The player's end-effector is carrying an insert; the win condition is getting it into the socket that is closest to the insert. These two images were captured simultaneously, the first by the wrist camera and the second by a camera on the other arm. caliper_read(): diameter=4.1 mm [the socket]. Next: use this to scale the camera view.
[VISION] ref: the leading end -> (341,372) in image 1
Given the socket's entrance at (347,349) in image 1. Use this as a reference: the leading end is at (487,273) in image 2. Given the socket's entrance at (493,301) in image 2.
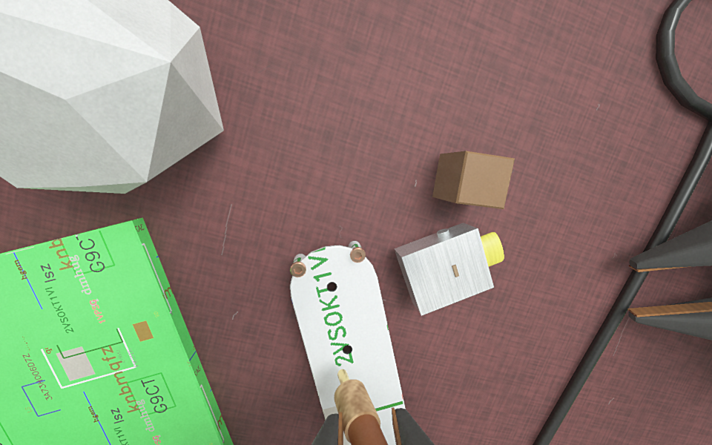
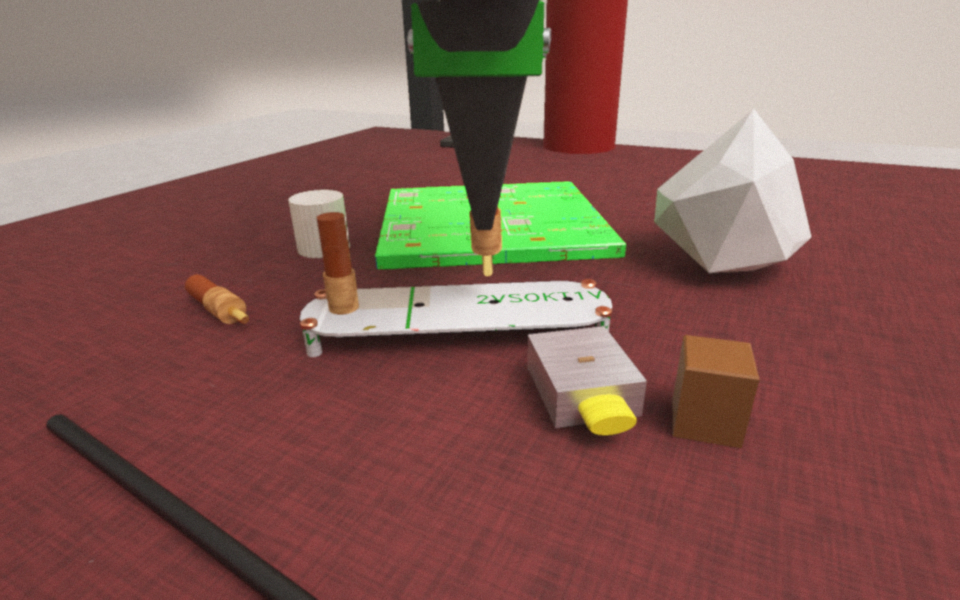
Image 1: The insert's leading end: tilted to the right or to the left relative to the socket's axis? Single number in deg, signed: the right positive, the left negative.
-10
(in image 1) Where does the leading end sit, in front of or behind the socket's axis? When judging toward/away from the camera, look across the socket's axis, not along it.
behind
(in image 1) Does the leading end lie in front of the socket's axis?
no
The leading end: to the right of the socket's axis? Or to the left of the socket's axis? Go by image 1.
left
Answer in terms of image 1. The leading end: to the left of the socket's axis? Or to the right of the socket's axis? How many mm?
left, 3.2 mm
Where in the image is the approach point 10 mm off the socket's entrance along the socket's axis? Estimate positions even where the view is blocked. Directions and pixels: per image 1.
(349,365)
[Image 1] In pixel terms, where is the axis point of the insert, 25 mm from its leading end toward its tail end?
(362,428)
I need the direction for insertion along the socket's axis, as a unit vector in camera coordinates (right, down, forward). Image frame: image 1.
[-0.11, -0.18, 0.98]
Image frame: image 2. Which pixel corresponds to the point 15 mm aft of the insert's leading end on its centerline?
(486,238)
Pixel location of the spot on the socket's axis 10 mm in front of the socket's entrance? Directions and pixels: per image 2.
(493,277)
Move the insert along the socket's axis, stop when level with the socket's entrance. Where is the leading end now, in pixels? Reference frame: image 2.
(488,297)
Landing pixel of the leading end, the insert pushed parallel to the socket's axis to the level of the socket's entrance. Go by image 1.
(340,356)
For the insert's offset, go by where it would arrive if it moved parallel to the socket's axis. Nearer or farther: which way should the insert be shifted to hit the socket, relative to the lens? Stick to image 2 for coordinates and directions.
Nearer
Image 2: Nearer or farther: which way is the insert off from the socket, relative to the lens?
Farther
